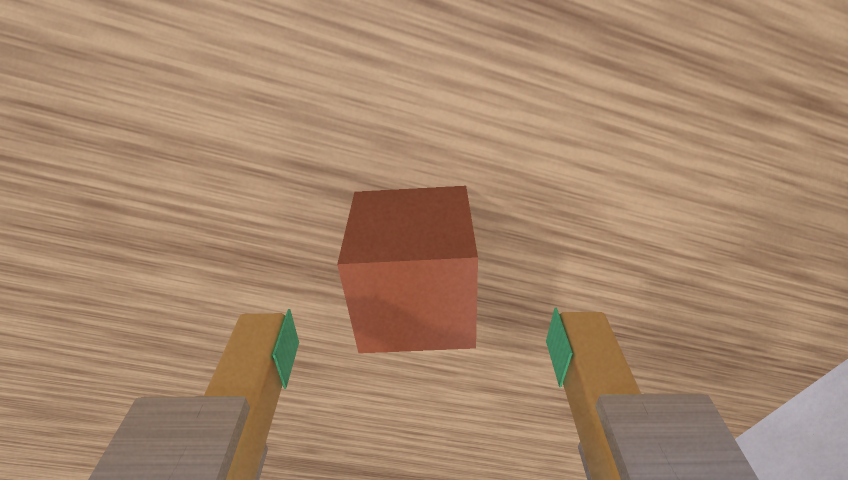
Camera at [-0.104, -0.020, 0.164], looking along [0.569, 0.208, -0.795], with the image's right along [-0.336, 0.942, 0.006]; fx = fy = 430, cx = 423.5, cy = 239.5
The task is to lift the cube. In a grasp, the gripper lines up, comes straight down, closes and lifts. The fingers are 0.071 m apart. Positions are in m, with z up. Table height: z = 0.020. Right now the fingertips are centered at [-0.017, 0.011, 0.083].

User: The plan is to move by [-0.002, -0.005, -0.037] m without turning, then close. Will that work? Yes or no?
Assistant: Yes
